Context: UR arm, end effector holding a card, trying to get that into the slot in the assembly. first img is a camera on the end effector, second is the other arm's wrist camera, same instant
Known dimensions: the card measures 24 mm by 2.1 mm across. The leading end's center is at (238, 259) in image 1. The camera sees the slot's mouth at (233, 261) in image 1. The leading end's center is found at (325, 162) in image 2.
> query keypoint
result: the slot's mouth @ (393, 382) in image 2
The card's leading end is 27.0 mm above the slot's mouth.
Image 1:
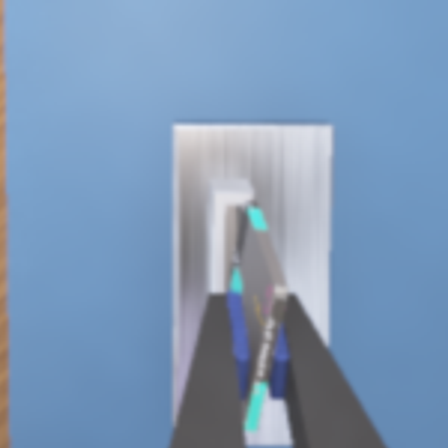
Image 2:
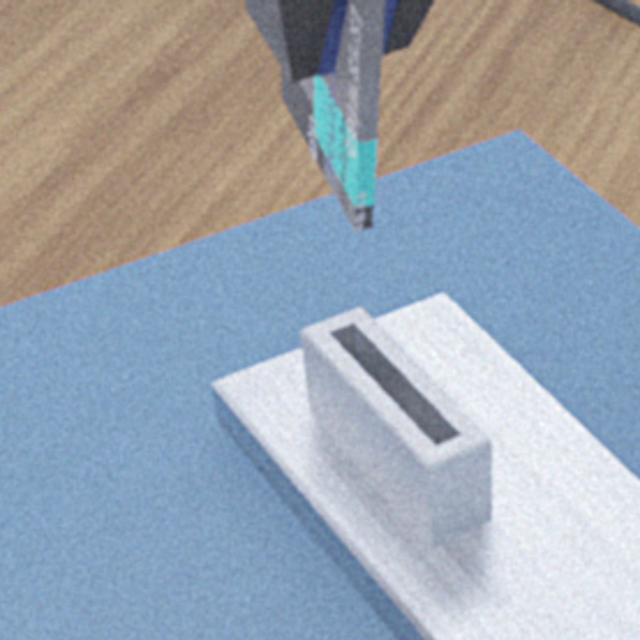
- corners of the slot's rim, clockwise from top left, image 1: (224, 203), (242, 203), (241, 318), (224, 318)
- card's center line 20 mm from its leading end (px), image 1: (253, 317)
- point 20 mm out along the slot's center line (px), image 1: (244, 294)
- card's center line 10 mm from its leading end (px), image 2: (326, 89)
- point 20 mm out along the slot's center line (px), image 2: (385, 247)
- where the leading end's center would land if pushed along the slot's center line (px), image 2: (341, 348)
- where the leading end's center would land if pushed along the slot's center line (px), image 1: (224, 220)
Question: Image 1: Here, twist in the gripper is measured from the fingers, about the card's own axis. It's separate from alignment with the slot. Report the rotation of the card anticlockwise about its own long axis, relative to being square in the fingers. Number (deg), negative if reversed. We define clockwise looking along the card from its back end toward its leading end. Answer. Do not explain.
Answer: -9
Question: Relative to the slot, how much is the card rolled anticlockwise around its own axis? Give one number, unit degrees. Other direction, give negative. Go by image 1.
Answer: -9
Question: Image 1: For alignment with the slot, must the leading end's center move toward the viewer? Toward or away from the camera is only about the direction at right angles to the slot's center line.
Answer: no
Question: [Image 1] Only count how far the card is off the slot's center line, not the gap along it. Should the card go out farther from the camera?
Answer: Yes
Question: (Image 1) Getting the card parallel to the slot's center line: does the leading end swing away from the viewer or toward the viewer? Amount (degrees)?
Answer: 9 deg away
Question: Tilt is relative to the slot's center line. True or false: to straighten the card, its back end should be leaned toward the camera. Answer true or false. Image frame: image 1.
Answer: true
